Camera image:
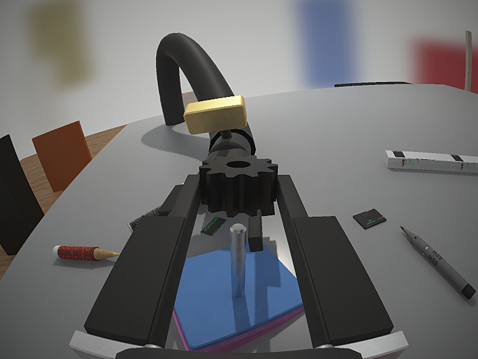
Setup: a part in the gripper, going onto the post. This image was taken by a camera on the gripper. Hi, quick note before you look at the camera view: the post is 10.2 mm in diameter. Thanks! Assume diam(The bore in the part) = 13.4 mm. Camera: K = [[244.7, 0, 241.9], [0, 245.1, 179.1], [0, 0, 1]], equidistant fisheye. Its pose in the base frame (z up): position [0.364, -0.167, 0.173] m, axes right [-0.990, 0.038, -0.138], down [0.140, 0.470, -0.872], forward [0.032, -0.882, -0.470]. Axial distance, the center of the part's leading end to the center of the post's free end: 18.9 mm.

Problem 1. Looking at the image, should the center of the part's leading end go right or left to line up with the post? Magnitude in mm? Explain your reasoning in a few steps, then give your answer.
Leading end at (238, 199), post at (238, 226)
Gap along the axis ≈ 18.9 mm
Pushed straight on, it lands at (238, 226)
Its miss has a component of 0.3 px right
Scale that way ≈ 1.62 px/mm
Offset = 0.3 / 1.62 = 0.2 mm
Answer: 0.2 mm left
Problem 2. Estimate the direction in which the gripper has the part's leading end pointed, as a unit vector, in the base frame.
[0.15, 0.14, -0.98]
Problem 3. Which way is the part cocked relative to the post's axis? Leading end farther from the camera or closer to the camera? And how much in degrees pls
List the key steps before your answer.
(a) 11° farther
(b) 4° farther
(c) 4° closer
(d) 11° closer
If it were straight, the part would be seen about 61° from end-on
It's seen about 65° from end-on
Its back end leans 65 - 61 = 4° farther from the camera, so its leading end points closer to the camera
Answer: c
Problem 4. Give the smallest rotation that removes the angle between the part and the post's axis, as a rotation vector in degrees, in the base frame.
[-4, 0, -1]
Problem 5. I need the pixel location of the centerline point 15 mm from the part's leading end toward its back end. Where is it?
(238, 175)
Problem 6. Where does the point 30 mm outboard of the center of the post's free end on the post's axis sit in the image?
(238, 182)
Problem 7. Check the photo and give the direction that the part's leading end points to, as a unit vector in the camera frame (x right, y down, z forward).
[-0.01, 0.94, 0.35]
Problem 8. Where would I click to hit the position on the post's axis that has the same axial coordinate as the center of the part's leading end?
(238, 200)
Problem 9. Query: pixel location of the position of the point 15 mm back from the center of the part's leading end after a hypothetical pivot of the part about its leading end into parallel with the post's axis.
(238, 175)
